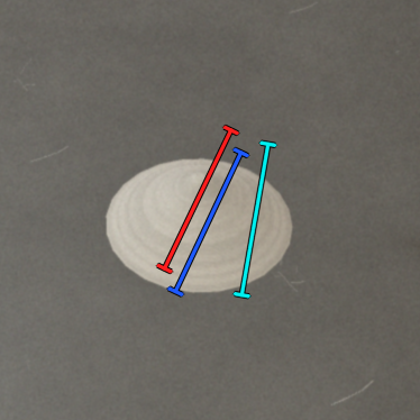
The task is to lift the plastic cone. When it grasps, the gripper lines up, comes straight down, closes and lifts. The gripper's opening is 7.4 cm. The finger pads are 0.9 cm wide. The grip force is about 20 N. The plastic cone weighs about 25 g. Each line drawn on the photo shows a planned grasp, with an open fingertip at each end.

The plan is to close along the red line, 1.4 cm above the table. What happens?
It slips out of the fingers as they lift.
